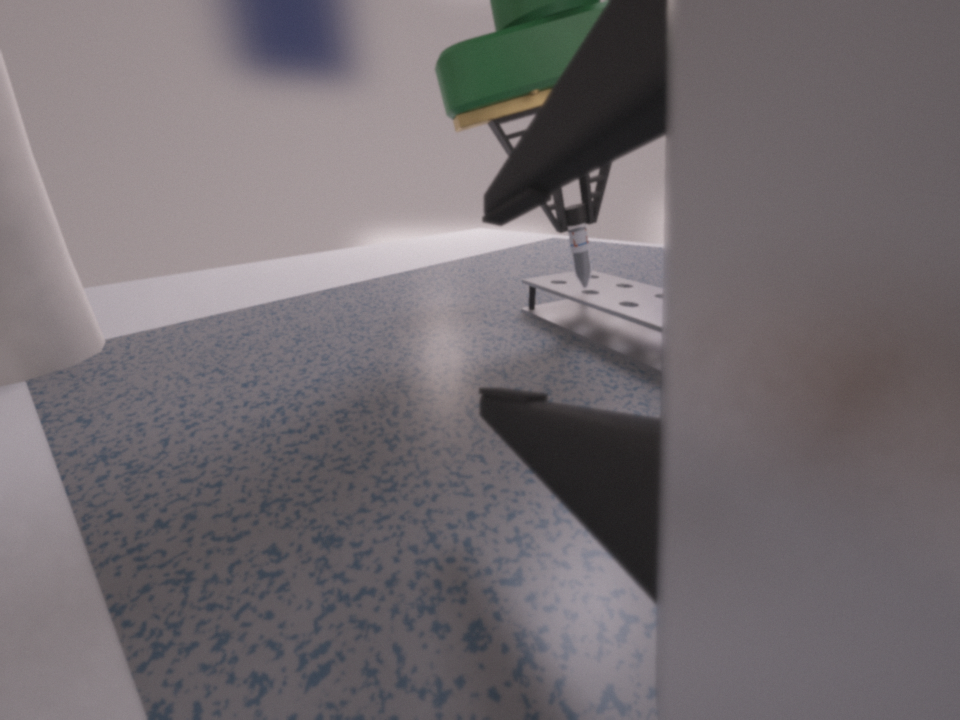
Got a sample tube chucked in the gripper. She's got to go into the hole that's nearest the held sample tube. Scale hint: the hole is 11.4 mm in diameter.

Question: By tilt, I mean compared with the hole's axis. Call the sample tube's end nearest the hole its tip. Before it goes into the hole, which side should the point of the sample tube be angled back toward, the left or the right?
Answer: It should be angled back toward the left.
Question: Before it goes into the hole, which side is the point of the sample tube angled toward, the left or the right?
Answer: It's angled toward the right.
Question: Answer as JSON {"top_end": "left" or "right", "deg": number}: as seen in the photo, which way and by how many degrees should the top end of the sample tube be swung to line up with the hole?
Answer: {"top_end": "right", "deg": 12.8}
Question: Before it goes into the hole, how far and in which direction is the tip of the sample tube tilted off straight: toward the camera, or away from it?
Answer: 5.9° away from the camera
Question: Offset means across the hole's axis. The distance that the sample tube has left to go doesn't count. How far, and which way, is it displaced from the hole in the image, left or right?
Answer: 3.2 mm left
